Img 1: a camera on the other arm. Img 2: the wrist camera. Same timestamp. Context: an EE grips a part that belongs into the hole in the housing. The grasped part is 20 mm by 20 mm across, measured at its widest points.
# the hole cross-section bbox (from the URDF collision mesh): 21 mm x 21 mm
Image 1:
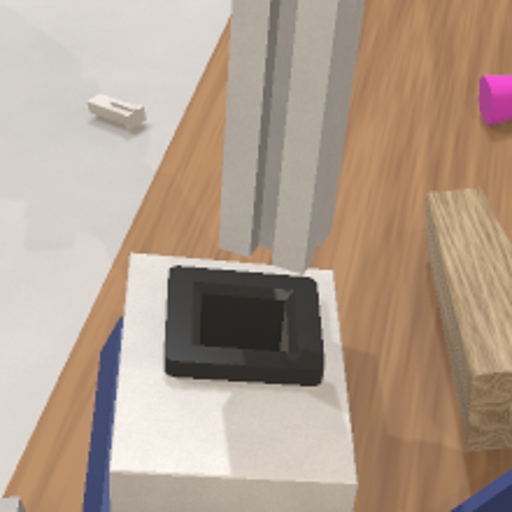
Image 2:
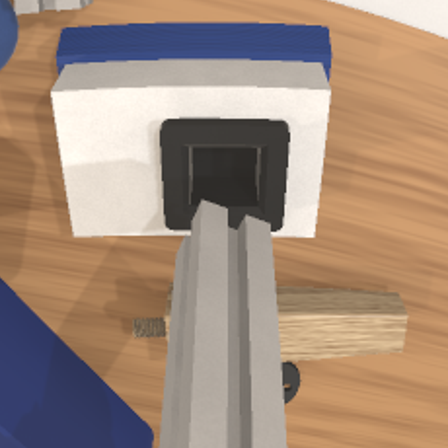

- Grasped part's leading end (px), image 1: (276, 239)
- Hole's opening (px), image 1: (244, 316)
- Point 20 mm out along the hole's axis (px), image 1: (250, 244)
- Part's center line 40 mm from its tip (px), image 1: (294, 64)
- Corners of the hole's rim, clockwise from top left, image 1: (201, 286), (286, 293), (289, 346), (200, 340)
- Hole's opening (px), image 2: (224, 180)
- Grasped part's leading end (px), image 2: (222, 238)
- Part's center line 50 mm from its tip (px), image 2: (220, 371)
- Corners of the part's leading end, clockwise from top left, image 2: (202, 199), (270, 223), (240, 275), (176, 254)
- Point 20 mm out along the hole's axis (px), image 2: (224, 217)
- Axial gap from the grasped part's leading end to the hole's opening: 22 mm
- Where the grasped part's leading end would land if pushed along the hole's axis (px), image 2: (222, 196)
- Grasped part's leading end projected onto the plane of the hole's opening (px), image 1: (268, 319)
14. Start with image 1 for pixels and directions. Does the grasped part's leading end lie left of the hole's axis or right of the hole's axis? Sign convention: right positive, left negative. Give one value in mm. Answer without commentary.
+6
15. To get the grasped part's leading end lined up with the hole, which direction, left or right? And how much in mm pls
Left, 6 mm
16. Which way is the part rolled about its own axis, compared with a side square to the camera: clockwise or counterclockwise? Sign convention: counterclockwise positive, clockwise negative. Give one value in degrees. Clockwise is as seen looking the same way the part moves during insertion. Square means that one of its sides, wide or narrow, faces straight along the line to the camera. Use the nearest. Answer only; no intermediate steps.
-17
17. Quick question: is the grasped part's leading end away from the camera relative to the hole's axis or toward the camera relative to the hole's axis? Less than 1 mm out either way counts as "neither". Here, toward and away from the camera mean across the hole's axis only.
neither
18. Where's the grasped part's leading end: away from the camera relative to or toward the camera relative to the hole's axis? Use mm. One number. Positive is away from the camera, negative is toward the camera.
0
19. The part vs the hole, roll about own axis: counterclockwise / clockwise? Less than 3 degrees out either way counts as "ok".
Clockwise
